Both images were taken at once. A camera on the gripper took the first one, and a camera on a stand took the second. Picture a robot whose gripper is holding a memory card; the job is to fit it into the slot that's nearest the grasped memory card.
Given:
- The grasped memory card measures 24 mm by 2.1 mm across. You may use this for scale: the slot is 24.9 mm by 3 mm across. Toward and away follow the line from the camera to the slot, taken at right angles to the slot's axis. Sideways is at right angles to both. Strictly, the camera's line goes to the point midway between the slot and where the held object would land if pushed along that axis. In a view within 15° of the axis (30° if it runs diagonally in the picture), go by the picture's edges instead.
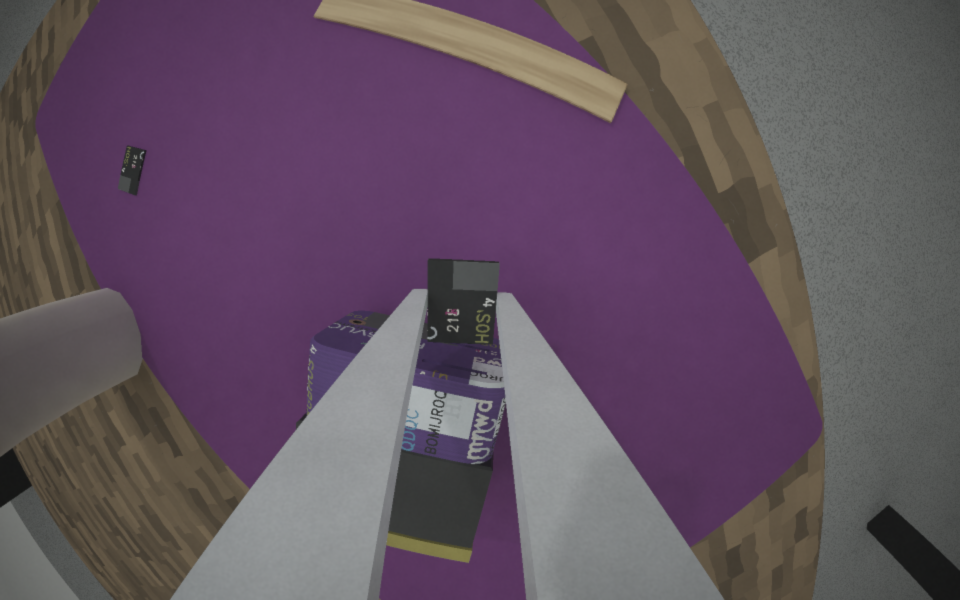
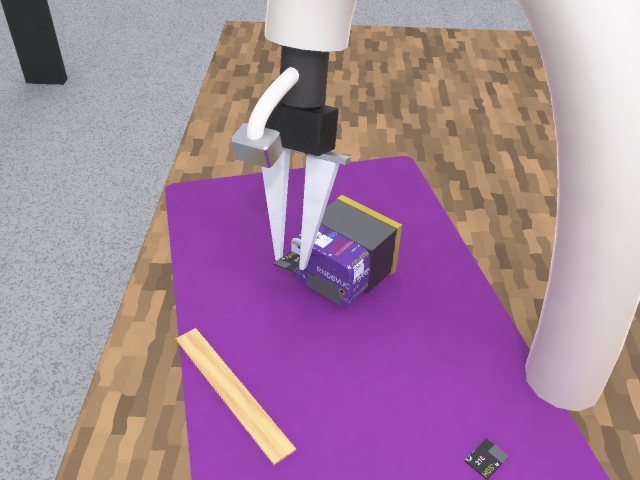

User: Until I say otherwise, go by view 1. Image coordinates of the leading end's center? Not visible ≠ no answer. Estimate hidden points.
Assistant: (460, 342)
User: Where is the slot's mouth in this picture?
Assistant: (454, 367)
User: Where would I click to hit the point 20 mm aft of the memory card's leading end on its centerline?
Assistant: (462, 293)
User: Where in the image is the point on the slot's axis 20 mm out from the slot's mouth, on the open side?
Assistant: (464, 316)
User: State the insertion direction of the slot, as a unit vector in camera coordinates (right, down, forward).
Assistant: [-0.20, 0.96, 0.19]
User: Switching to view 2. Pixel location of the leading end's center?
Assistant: (299, 256)
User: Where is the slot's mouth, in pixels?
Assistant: (306, 251)
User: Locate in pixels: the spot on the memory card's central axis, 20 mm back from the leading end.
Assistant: (289, 263)
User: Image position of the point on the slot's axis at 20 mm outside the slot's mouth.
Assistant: (293, 261)
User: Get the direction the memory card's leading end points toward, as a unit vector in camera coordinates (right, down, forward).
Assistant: [0.51, -0.33, 0.79]
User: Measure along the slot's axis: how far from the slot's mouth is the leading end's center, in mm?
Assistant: 10.0 mm
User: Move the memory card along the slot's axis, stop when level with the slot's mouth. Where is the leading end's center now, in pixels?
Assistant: (306, 251)
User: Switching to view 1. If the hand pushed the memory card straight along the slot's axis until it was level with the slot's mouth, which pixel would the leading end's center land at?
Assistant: (455, 366)
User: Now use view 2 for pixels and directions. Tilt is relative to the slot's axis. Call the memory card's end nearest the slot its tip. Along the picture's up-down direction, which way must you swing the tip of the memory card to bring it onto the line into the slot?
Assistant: Upward
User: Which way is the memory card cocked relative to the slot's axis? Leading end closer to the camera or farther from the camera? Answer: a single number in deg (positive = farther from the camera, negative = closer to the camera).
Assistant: 16
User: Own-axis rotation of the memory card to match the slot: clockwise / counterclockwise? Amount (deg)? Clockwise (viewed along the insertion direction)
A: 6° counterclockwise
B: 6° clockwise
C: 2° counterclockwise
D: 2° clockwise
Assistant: B
